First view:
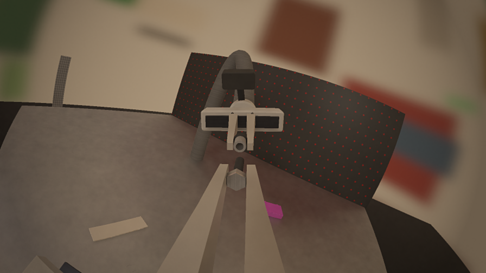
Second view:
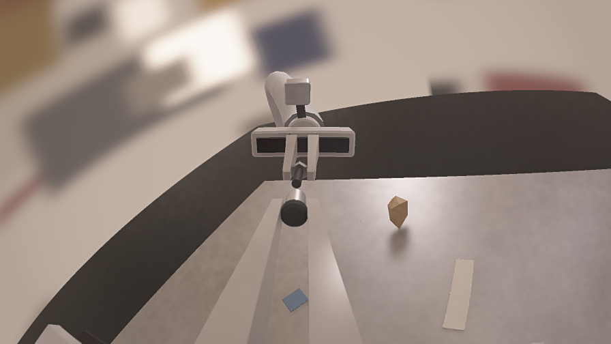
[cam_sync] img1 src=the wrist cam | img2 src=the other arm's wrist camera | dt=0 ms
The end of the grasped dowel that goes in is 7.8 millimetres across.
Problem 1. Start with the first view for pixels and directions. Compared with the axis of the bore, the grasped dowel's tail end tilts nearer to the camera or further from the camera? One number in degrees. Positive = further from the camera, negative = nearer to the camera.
0.9
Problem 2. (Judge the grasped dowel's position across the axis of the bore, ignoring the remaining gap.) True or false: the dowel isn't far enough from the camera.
False
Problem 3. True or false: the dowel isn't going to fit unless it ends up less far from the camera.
True
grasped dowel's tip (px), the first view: [239, 160]
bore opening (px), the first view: [239, 146]
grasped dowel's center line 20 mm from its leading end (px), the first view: [237, 171]
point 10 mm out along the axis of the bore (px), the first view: [239, 150]
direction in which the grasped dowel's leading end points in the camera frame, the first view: [0.06, -0.32, 0.95]
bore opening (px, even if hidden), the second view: [296, 198]
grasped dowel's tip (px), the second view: [296, 183]
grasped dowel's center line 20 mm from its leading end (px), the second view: [298, 175]
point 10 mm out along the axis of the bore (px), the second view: [296, 191]
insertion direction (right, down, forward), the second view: [-0.02, 0.34, -0.94]
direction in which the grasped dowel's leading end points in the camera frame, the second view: [-0.05, 0.33, -0.94]
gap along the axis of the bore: 29.3 mm
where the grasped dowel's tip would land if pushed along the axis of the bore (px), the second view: [293, 201]
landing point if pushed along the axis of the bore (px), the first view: [241, 148]
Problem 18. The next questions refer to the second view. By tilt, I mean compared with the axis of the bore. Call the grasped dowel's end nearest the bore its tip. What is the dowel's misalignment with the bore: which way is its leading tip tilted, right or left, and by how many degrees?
Left, 2.2 degrees
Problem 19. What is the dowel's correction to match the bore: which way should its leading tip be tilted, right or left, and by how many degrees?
Right, 2.2 degrees
